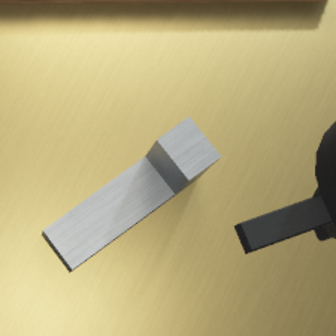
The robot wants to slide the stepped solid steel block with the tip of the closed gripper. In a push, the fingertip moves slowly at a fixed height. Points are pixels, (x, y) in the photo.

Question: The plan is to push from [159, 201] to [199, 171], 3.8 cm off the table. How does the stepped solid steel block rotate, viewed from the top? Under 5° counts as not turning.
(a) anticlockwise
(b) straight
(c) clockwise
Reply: a
